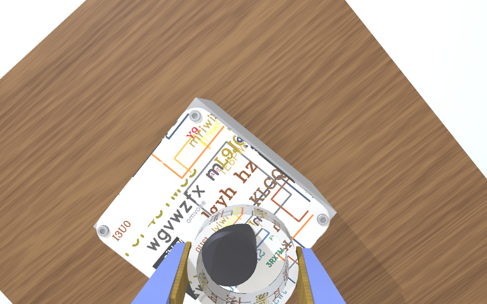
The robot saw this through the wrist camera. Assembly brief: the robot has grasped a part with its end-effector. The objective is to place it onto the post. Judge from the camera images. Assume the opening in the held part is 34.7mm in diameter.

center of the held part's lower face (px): (243, 253)
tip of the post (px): (228, 260)
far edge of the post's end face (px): (226, 284)
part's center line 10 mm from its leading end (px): (242, 262)
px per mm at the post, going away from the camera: 2.2
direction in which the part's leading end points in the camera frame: [0.03, -0.11, 0.99]
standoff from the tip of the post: 9.1 mm
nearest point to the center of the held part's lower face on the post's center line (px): (227, 268)
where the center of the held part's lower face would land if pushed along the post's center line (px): (243, 245)

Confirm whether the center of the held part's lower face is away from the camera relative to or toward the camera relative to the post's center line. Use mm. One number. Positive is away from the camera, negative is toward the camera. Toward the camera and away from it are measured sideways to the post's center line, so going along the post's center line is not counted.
-7.3

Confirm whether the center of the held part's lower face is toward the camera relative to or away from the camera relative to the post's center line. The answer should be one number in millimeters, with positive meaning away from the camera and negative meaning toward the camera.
-7.3

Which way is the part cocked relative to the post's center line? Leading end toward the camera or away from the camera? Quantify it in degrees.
0.2° away
